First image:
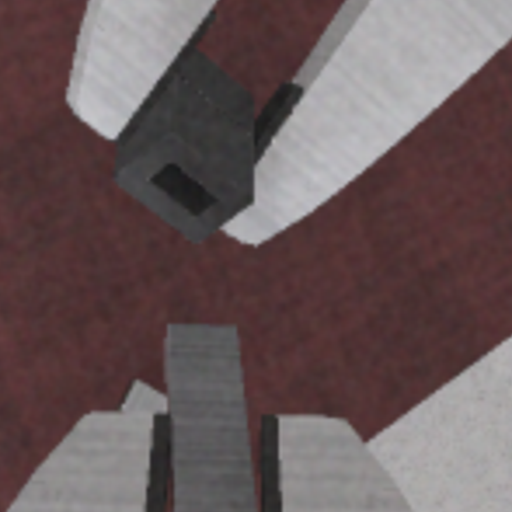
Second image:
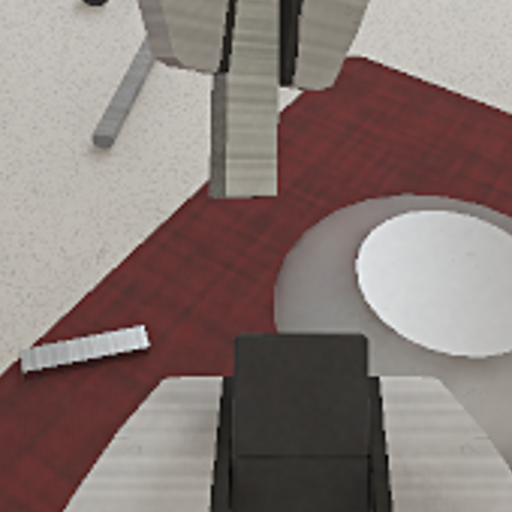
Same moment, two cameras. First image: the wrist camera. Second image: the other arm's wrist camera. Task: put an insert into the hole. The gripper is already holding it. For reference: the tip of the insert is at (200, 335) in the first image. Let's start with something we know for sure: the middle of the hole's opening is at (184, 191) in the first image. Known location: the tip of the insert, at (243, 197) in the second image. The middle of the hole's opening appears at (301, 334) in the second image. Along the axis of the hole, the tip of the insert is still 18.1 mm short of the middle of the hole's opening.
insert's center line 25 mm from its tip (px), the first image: (211, 494)
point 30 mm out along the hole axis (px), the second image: (301, 109)
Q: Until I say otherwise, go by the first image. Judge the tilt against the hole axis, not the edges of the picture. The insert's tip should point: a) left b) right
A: b
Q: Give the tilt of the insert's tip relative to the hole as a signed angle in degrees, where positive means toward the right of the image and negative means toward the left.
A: -4°
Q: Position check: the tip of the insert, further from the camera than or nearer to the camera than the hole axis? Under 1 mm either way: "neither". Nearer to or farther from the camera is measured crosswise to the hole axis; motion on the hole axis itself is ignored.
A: further
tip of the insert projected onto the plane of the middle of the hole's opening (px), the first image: (204, 238)
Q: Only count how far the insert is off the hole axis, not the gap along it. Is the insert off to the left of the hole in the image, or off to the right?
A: It's off to the right.
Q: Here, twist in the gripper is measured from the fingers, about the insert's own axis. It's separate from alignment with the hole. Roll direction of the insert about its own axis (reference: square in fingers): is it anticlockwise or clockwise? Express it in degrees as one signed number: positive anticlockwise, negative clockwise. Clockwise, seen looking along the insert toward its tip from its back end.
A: -6
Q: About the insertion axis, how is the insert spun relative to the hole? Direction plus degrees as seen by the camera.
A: CCW 39°
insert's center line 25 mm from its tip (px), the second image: (246, 24)
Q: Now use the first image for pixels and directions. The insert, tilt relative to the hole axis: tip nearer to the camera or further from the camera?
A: further
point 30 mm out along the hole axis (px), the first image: (173, 360)
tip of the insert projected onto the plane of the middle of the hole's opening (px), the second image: (241, 332)
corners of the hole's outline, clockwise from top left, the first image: (148, 181), (171, 163), (219, 201), (196, 218)
